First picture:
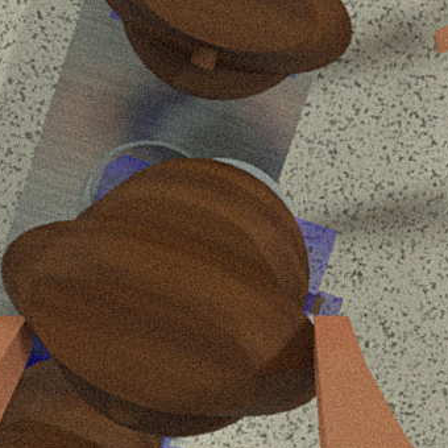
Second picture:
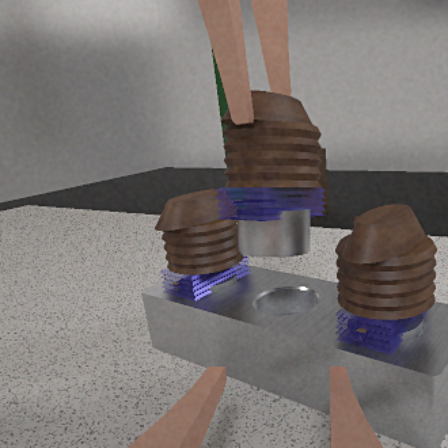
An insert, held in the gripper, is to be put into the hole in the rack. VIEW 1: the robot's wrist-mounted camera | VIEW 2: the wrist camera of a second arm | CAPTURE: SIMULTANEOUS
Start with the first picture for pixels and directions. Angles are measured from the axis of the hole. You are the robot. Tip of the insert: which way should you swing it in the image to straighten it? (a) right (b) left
b

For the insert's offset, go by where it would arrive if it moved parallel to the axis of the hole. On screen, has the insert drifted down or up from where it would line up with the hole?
Up

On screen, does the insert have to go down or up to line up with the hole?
Down

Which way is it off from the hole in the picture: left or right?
Right

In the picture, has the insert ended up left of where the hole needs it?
No
